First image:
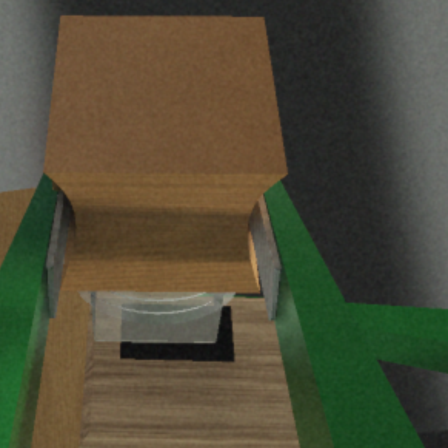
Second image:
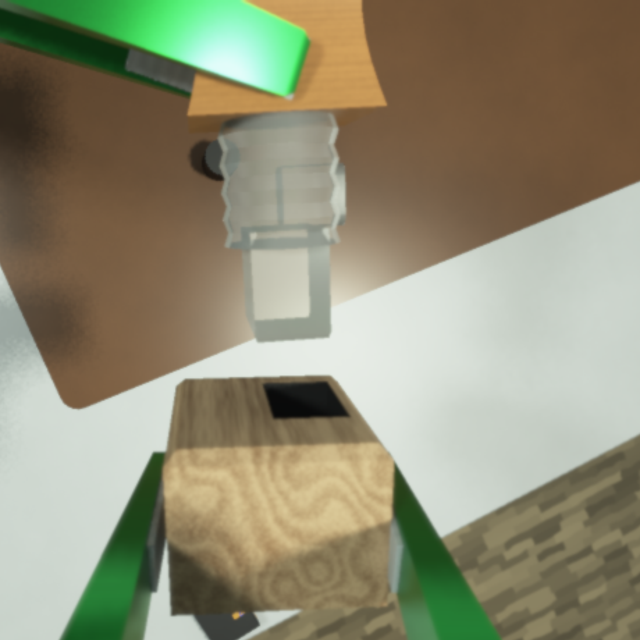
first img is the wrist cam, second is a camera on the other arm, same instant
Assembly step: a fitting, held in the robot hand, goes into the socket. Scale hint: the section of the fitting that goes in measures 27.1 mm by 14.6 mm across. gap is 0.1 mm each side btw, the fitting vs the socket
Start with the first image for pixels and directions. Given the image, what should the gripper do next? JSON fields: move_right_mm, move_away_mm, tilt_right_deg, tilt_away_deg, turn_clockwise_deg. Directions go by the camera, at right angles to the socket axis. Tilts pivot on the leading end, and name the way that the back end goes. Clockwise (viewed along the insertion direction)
{"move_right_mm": 5.5, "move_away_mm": 3.3, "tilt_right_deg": 0, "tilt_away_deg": 2, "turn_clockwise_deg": 1}
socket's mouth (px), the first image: (176, 331)
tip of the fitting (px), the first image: (154, 313)
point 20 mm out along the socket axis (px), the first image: (180, 287)
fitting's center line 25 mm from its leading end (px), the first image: (156, 255)
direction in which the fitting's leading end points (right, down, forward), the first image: [0.01, 0.68, 0.74]
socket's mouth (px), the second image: (302, 398)
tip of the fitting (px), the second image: (285, 328)
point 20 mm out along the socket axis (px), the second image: (303, 302)
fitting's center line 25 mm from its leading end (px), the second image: (280, 205)
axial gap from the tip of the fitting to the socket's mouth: 13.7 mm
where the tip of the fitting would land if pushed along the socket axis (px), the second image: (285, 391)
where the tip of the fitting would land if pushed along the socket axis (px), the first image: (153, 342)
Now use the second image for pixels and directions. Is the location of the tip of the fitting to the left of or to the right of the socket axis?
left
